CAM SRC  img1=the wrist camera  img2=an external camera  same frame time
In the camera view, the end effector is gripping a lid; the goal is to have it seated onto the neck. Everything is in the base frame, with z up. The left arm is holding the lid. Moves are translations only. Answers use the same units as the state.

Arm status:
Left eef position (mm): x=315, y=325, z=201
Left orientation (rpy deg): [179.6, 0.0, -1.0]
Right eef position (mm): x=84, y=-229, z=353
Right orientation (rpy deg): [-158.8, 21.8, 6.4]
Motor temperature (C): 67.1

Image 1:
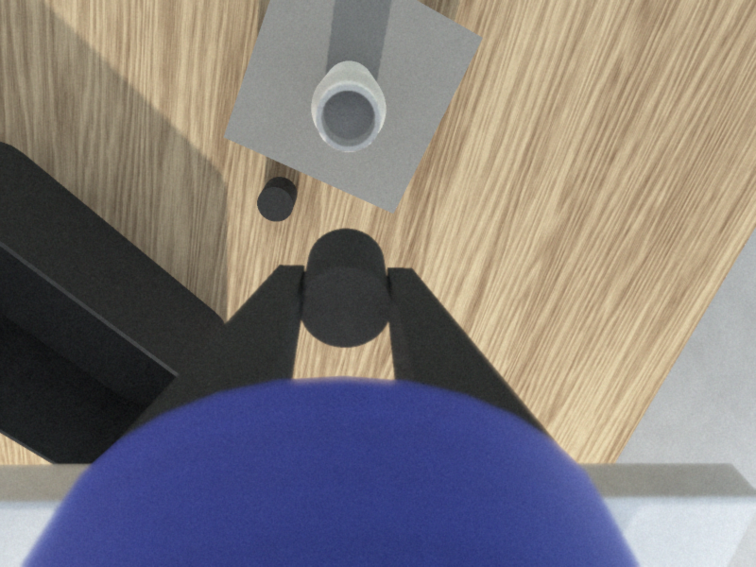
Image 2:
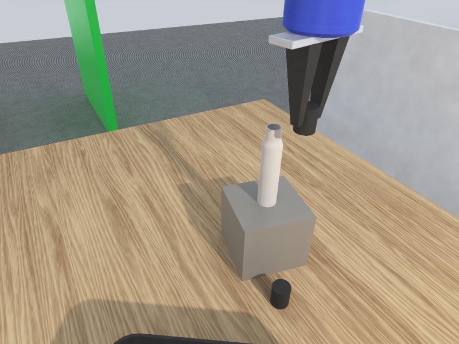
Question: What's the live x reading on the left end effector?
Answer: 315
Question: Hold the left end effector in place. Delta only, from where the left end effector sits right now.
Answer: x=0, y=0, z=0
